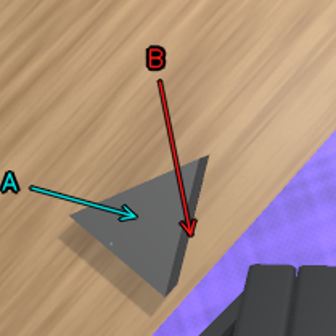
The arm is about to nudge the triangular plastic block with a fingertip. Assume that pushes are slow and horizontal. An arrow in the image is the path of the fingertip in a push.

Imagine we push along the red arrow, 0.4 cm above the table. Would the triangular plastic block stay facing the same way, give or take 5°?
No.
